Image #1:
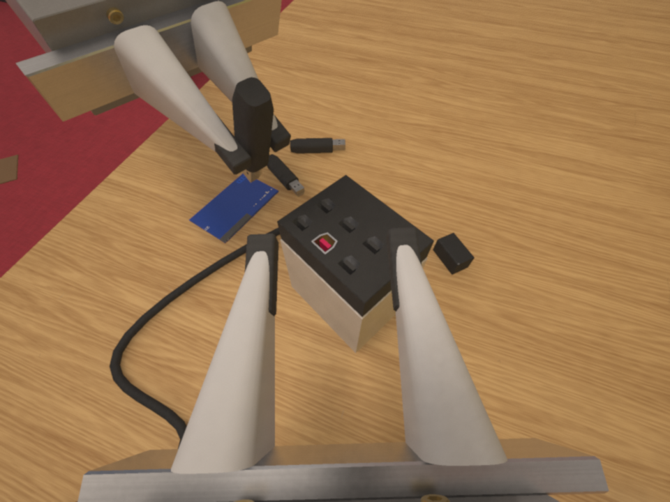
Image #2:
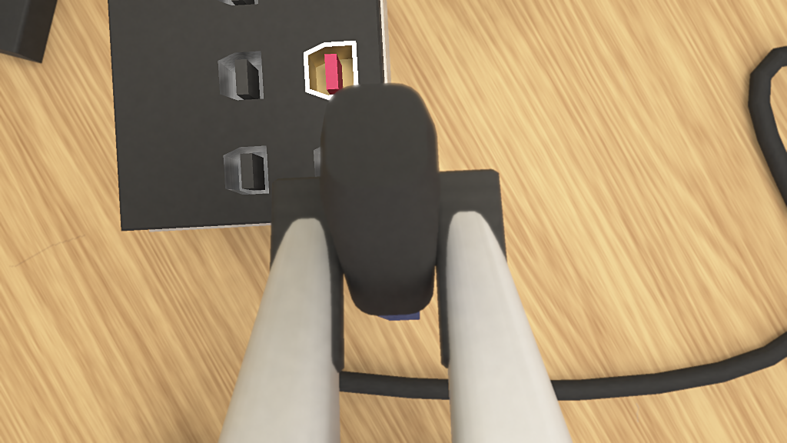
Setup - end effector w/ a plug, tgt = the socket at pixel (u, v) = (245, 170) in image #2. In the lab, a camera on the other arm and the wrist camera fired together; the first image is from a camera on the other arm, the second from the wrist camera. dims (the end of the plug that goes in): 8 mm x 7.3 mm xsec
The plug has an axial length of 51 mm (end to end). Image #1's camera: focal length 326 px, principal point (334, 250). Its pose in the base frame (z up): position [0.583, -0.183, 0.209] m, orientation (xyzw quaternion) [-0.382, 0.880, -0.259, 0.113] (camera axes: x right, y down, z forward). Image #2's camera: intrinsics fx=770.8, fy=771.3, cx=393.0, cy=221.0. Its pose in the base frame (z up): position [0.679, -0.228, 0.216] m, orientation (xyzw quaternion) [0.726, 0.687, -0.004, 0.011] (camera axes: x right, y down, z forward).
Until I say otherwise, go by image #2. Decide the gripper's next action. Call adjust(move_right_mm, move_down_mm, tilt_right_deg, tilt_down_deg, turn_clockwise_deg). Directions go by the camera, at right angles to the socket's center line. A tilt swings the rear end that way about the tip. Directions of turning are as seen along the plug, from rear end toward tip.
adjust(-27.5, -19.8, 1, 22, -1)
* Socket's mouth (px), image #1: (326, 205)
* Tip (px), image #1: (252, 172)
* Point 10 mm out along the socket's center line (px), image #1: (326, 192)
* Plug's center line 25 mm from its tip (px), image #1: (252, 140)
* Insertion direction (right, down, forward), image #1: [0.00, 0.54, 0.84]
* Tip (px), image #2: (394, 294)
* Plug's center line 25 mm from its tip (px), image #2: (387, 237)
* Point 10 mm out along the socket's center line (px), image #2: (233, 167)
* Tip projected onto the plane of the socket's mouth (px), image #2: (396, 279)
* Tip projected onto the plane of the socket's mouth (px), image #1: (262, 208)
